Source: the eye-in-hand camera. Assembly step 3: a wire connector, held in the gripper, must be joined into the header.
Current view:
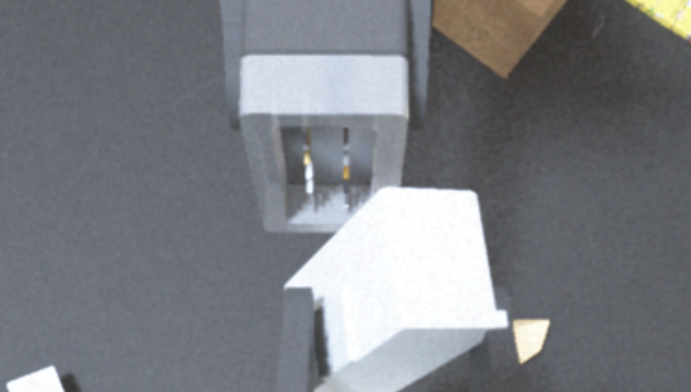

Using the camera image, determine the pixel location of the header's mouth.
[326, 180]
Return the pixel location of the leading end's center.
[372, 242]
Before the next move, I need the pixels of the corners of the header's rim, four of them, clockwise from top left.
[271, 126], [377, 127], [371, 224], [286, 223]
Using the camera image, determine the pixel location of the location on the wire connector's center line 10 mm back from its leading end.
[381, 307]
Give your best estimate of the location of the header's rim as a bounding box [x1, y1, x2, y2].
[271, 126, 377, 224]
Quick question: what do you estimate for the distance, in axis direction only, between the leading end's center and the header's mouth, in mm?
13
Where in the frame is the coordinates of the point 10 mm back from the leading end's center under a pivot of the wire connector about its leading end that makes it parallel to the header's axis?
[372, 308]
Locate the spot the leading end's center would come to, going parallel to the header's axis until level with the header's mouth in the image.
[372, 157]
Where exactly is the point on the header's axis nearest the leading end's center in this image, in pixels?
[326, 262]
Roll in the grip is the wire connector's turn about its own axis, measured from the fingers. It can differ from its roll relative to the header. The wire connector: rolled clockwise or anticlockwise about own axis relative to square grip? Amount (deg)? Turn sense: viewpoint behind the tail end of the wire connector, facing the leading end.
23° clockwise
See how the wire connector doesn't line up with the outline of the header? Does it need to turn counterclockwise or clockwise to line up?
counterclockwise
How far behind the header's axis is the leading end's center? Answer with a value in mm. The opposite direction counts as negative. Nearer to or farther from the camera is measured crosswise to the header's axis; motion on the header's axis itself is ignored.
-9
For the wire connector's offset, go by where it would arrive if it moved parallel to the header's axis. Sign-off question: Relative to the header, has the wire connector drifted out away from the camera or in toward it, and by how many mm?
In toward the camera, 9 mm
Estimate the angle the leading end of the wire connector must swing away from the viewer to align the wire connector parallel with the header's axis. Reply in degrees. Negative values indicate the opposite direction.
-1
